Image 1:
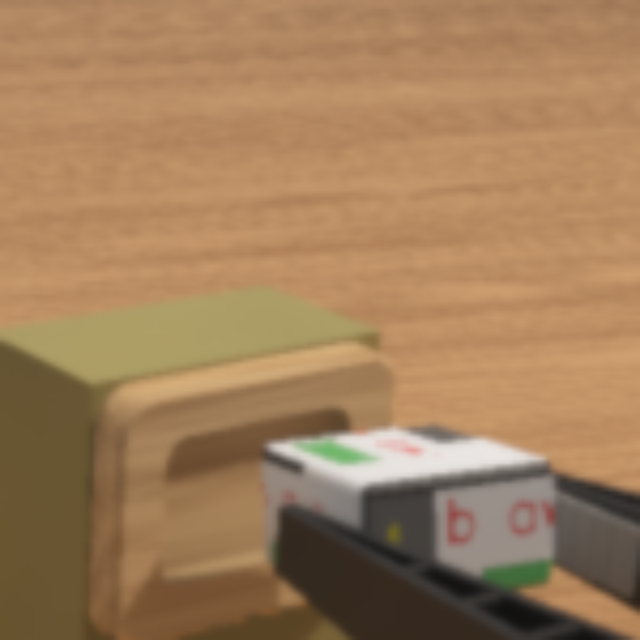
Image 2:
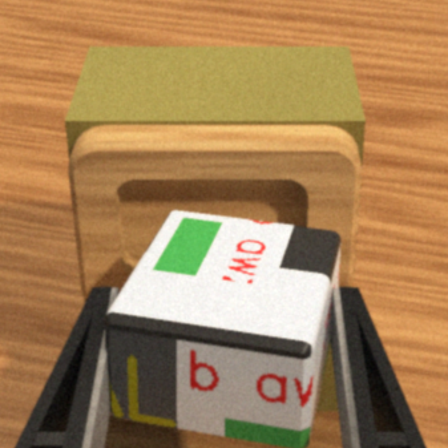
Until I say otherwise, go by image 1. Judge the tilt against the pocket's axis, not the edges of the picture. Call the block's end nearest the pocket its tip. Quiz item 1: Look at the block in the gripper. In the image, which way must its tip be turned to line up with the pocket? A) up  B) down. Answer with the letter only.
A
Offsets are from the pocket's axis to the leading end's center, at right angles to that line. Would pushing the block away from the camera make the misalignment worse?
Yes
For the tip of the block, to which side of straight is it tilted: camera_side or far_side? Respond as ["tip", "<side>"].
["tip", "far_side"]
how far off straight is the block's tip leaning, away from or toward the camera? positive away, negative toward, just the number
+16°
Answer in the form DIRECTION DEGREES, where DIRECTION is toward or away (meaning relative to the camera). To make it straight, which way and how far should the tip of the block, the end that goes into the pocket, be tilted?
toward 16
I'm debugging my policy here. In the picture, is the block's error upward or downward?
Upward
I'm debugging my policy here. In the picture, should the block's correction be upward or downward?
Downward
